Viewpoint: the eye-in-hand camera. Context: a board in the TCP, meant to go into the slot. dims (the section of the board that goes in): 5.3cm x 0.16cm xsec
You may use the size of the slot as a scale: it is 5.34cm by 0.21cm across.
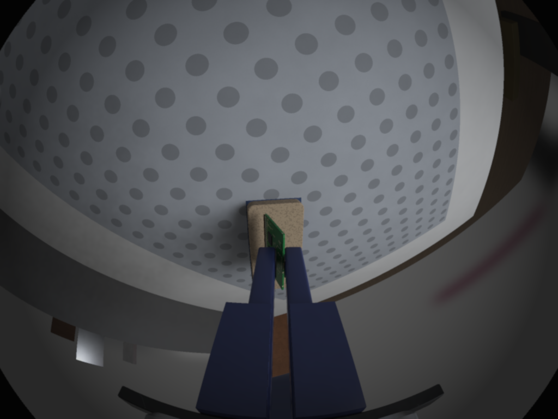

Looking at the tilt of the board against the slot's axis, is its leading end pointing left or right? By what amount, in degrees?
11° left
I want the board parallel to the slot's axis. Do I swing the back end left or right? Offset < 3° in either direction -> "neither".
left
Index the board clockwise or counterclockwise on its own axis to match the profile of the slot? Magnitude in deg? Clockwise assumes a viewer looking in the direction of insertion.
0°
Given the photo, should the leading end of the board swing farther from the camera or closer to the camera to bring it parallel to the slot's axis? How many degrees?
4° farther
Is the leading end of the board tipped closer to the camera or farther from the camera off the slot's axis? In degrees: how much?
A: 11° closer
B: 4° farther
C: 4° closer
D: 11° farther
C
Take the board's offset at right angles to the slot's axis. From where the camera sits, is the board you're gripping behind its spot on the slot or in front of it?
In front
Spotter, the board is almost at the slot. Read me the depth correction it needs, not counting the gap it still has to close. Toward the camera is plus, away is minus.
-5.1 mm
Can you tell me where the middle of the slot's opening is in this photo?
(265, 240)
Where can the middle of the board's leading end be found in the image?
(266, 240)
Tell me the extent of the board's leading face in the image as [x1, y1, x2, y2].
[264, 213, 267, 262]
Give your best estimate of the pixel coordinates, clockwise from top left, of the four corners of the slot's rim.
(263, 214), (265, 214), (267, 262), (265, 262)
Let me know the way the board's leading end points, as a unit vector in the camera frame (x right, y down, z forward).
[-0.37, -0.34, 0.86]
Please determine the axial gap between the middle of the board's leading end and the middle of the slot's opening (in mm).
9.2
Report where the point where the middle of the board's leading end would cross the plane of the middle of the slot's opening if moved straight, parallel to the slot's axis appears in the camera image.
(265, 235)
